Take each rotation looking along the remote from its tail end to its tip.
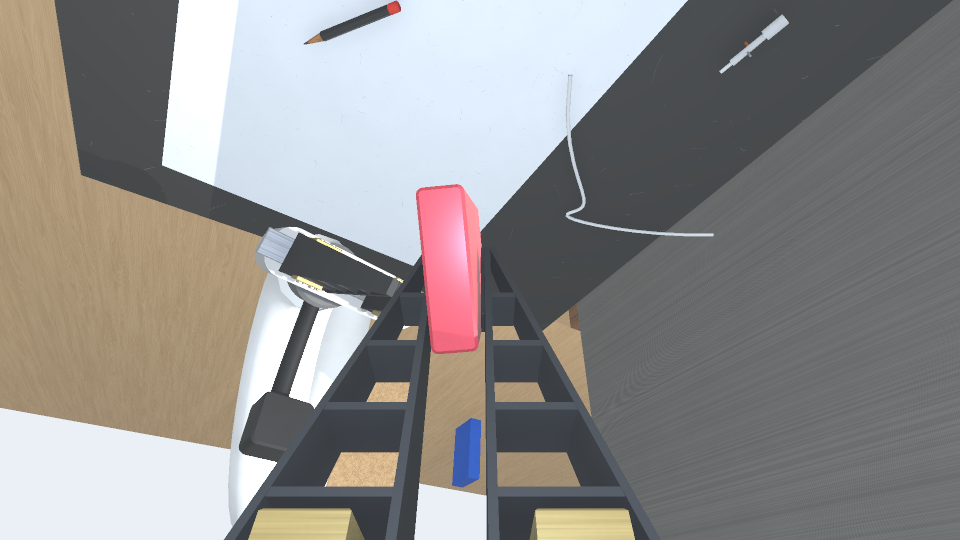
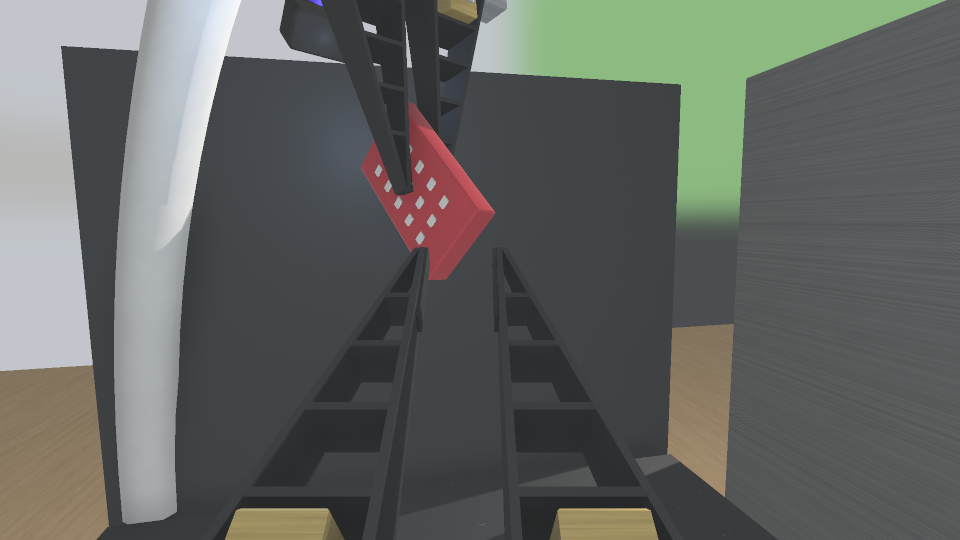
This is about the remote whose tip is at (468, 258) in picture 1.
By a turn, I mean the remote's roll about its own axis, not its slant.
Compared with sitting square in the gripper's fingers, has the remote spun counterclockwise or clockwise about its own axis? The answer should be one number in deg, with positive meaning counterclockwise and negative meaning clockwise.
5
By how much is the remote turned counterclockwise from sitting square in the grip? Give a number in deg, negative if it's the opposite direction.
5
